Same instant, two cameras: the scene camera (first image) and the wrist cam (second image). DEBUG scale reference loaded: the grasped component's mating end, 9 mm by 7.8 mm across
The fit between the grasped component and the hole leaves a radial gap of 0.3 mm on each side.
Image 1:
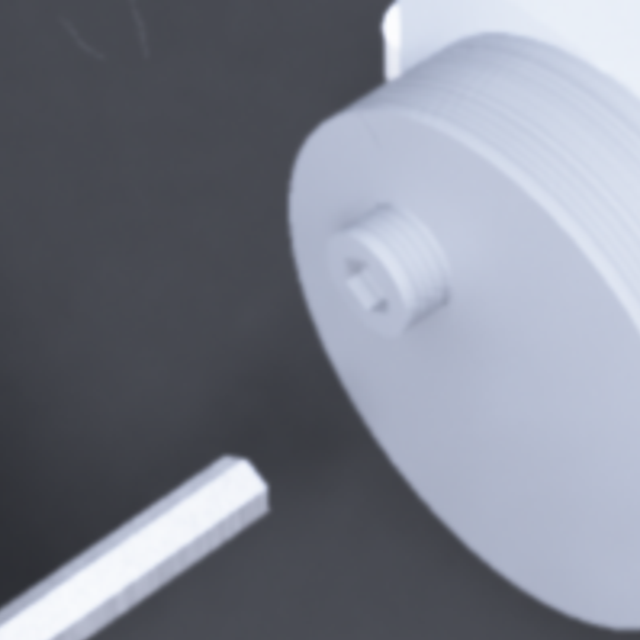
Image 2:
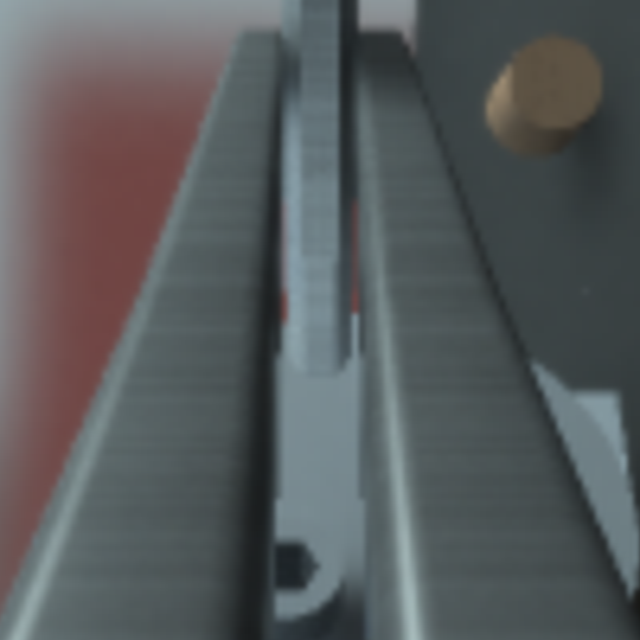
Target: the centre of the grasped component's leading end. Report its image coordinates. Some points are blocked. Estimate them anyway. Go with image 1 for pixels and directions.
(250, 481)

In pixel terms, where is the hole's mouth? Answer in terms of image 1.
(366, 285)

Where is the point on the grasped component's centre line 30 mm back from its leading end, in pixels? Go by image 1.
(68, 606)

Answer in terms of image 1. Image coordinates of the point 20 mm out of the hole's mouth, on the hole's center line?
(254, 360)

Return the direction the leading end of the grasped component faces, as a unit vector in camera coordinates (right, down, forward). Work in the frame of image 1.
[0.69, -0.52, 0.50]

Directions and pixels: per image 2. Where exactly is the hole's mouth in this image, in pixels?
(286, 566)

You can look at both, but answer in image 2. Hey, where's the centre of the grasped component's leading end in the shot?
(320, 357)

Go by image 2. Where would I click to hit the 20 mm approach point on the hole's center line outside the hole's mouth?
(285, 484)

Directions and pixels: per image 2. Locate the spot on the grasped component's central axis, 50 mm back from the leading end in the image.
(319, 83)

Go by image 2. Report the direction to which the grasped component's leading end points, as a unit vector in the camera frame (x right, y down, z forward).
[0.00, 0.78, 0.63]

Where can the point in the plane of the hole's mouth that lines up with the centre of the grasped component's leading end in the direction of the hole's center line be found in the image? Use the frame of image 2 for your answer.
(320, 494)

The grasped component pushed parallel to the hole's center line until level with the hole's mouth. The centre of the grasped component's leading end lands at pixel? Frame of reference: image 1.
(429, 356)

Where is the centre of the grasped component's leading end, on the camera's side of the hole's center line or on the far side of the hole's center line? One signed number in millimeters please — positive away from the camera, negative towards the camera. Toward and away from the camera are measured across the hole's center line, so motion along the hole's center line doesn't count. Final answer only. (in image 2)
12

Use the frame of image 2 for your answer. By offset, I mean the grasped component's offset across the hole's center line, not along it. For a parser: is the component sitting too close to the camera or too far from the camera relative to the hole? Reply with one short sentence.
It is too far from the camera.
